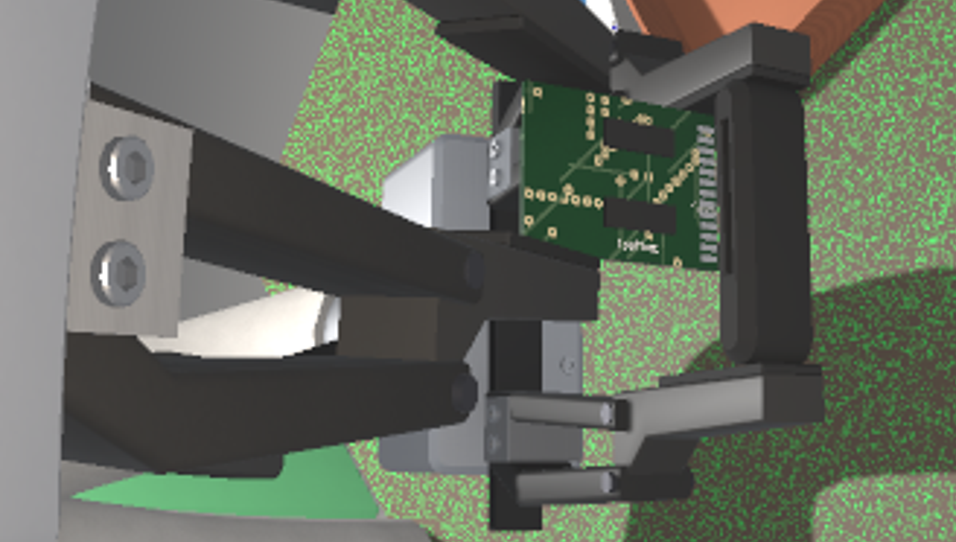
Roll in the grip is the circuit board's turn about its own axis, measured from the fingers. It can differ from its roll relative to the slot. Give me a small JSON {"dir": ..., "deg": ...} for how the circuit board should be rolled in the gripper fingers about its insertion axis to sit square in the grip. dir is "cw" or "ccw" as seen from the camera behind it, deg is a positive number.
{"dir": "cw", "deg": 6}
